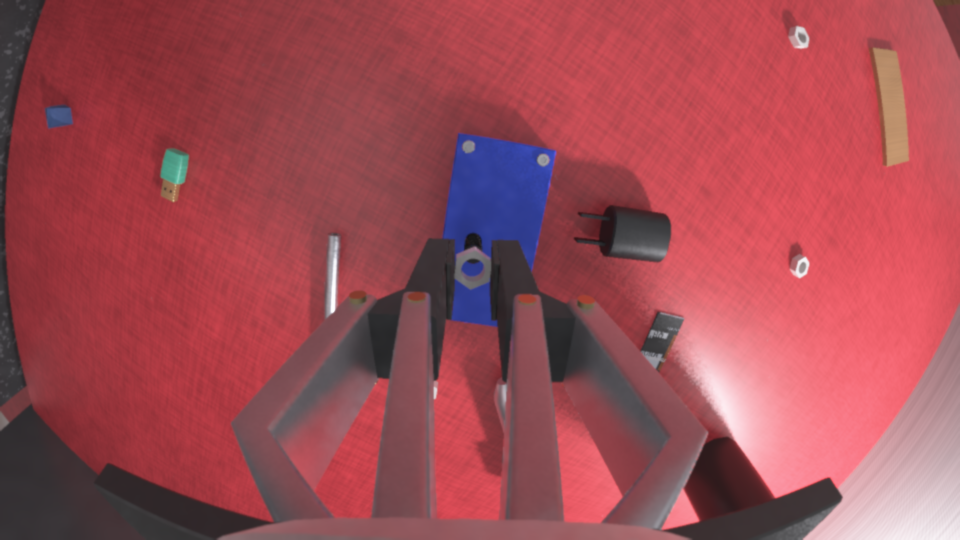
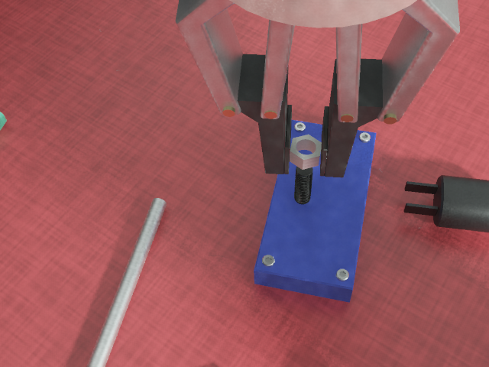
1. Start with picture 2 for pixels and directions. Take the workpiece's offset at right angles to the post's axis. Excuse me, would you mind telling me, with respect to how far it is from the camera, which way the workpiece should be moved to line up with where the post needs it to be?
Farther from the camera

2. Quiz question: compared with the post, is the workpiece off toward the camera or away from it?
Toward it

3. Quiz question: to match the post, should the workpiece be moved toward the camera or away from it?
Away from it
